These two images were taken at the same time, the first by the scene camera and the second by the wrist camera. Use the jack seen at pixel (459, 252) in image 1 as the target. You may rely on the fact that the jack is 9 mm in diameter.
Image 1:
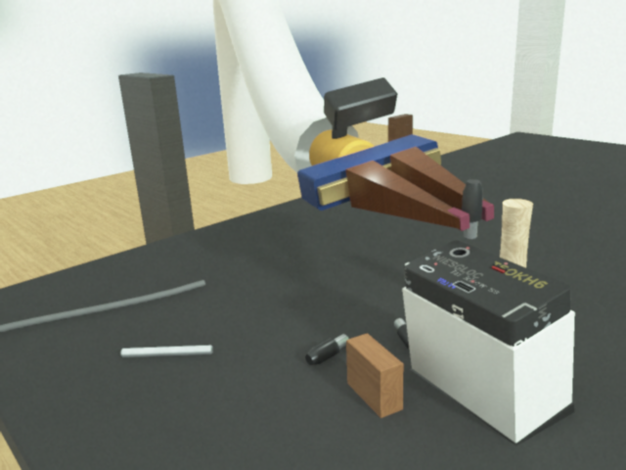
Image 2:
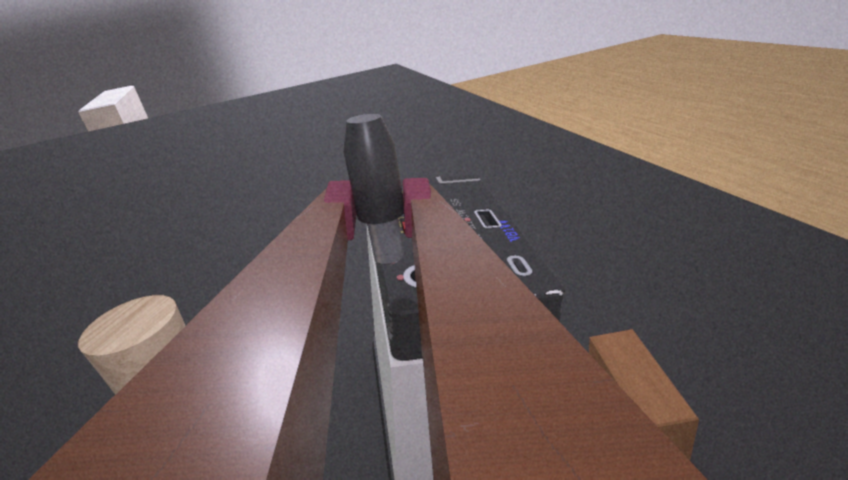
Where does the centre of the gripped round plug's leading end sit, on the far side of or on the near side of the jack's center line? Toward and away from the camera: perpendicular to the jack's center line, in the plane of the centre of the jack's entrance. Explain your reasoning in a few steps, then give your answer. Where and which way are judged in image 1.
Image 1: tip at [469, 237], jack at [459, 252]
Image 2: tip at [389, 259], jack at [425, 275]
Let g be the gap along the axis, d the offset away from image 1's camera, and s the offset to the right in image 1
s ≈ 7.2 mm
In image 1 it looks 9.2 mm out along the axis: 0.88 g + 0.47 d - 0.01 s = 9.2
In image 2 it looks 4.5 mm out along the axis: 0.84 g - 0.46 d + 0.3 s = 4.5
Solving: g = 6.7 mm, d = 7.2 mm
Answer: far side

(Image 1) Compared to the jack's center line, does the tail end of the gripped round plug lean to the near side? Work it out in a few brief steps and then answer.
If it were straight, the gripped round plug would be seen about 63° from end-on
It's seen about 66° from end-on
Its tail end leans 66 - 63 = 3° to the far side, so its tip points to the near side
Answer: no

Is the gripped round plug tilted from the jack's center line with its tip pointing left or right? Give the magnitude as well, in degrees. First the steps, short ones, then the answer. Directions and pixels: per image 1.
Tip at [469, 237]
30 mm back along its center line: [472, 194]
If it were straight, that would be at [467, 195]
The difference has a component of 5.4 px right
At about 1.63 px/mm, that's 5.4 / 1.63 = 3.3 mm
Its tail end leans asin(3.3 / 30) = 6° that way, so its tip points left
Answer: 6° left
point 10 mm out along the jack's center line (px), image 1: [458, 238]
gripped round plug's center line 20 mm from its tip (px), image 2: [377, 192]
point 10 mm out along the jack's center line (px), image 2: [425, 245]
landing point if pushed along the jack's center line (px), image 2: [390, 279]
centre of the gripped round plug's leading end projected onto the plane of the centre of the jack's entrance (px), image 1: [470, 246]

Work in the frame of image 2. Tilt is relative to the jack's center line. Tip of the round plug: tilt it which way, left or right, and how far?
7° to the left

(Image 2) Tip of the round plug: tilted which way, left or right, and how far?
7° to the right
